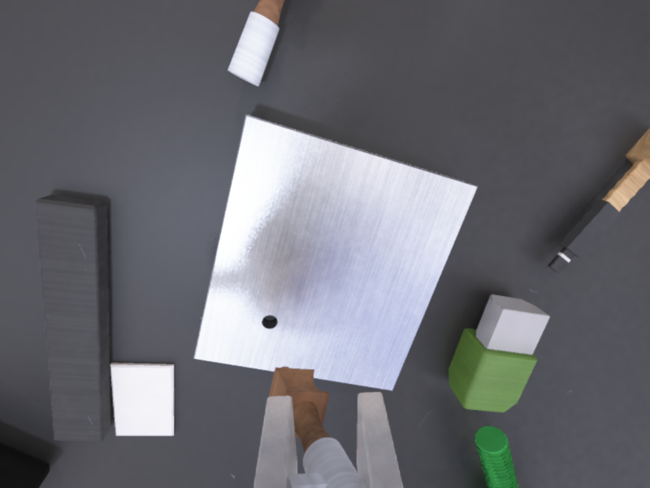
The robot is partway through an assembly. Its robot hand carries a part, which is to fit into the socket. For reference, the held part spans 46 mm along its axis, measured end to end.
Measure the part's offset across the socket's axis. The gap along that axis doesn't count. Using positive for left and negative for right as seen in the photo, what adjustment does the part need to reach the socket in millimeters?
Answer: +4.4 mm

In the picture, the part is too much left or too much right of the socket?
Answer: Too much right

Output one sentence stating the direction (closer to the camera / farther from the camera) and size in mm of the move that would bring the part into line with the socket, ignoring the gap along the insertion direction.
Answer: Move it 4.9 mm closer to the camera.

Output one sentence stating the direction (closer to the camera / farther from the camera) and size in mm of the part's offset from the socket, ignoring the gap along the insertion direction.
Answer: The part is 4.9 mm farther from the camera.

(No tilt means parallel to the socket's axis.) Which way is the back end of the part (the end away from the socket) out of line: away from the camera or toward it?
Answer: Toward it

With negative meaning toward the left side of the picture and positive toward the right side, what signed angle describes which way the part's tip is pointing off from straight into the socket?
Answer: -12°
